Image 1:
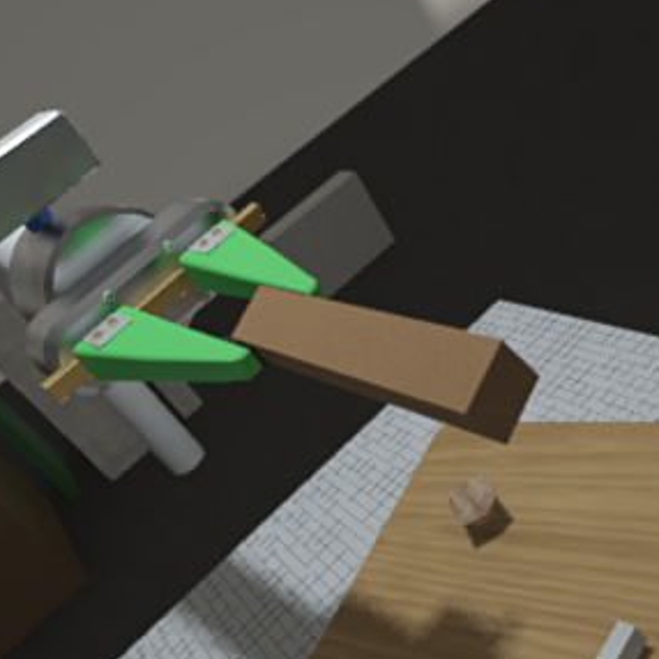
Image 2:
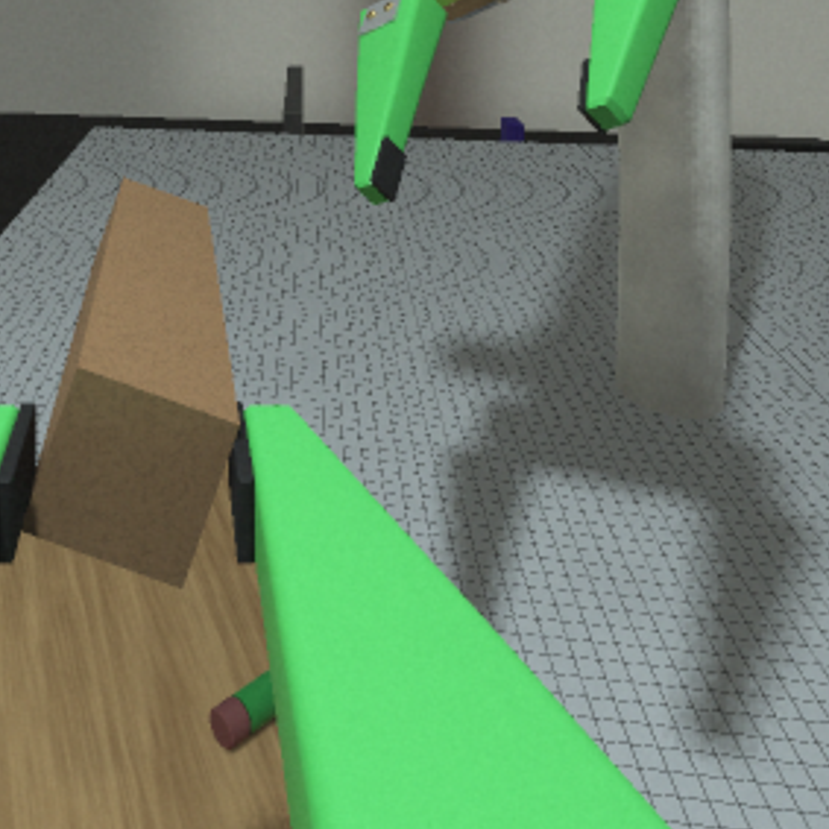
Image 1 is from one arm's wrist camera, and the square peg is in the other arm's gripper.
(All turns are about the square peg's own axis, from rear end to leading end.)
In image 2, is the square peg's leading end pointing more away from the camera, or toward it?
Away
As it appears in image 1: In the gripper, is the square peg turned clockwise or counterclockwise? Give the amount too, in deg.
Counterclockwise, 20°
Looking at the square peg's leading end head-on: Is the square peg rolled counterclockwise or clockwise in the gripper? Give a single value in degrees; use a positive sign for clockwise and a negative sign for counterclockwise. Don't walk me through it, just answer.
-20
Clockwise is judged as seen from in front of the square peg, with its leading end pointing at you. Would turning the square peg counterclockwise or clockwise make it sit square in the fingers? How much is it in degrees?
Clockwise, 20°
